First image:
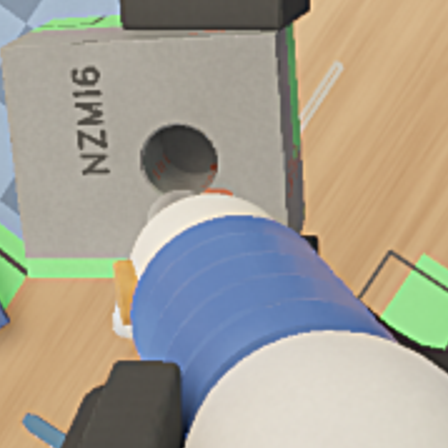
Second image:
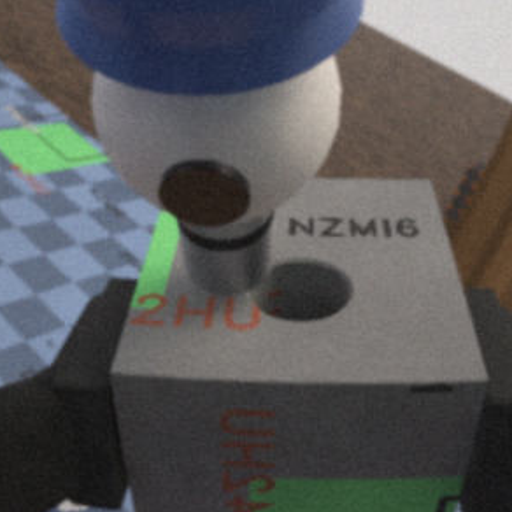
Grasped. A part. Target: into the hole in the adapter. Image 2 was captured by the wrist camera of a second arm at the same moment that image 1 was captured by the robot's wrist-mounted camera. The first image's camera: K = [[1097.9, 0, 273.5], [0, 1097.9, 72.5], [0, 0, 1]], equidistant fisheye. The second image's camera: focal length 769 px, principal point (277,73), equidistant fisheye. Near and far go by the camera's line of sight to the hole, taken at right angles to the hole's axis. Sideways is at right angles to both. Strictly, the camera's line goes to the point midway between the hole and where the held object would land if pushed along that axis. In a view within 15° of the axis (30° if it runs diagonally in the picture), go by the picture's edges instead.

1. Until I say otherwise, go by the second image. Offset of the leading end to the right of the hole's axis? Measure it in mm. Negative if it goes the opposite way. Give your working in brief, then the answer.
Leading end at (228,259), hole at (299,287)
Gap along the axis ≈ 3.5 mm
Pushed straight in, it lands at (229,285)
Its miss has a component of 70.4 px to the left
Scale that way ≈ 9.18 px/mm
Offset = 70.4 / 9.18 = 7.7 mm
Answer: -7.7
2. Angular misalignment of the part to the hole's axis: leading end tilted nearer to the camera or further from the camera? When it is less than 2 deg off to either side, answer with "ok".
Further
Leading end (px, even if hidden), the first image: (179,221)
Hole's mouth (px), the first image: (179,163)
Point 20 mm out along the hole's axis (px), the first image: (150,207)
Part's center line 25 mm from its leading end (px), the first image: (215,282)
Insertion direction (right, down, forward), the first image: [0.10, -0.20, 0.97]
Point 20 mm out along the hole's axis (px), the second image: (304,121)
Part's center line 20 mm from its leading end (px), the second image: (218,129)
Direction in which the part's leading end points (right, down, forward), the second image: [0.00, 0.75, 0.66]
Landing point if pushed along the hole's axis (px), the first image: (184,213)
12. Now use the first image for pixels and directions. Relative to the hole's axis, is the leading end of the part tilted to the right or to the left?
Left
